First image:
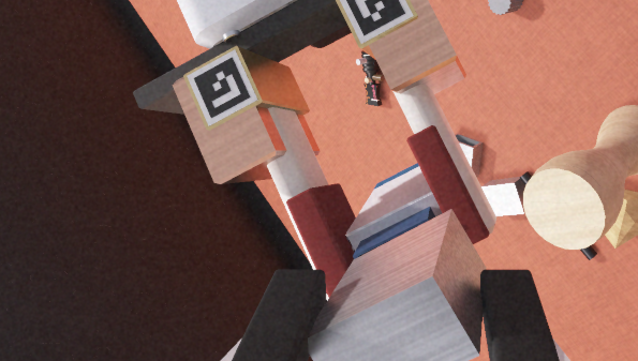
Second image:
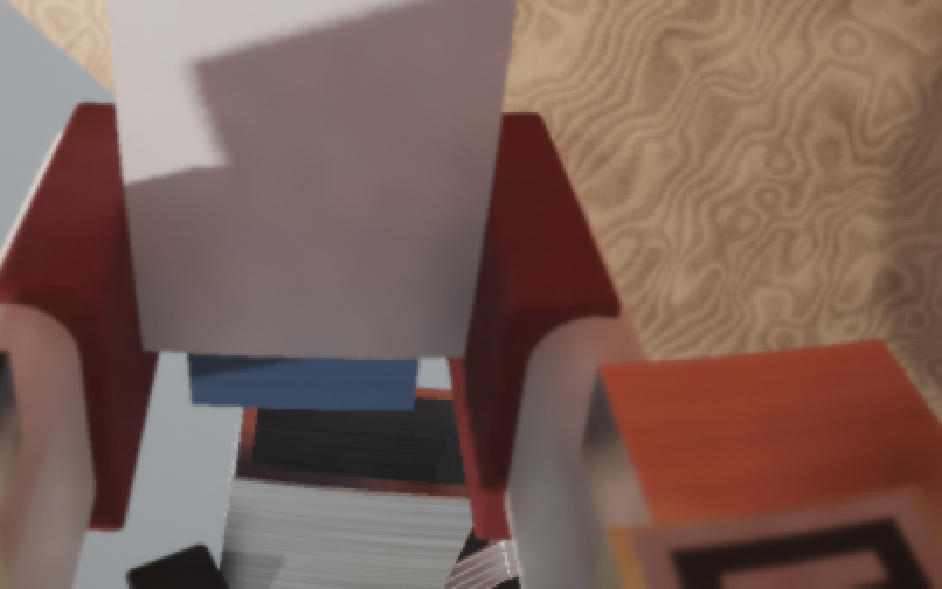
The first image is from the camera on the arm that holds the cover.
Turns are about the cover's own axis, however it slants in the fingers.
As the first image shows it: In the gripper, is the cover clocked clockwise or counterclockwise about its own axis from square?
counterclockwise
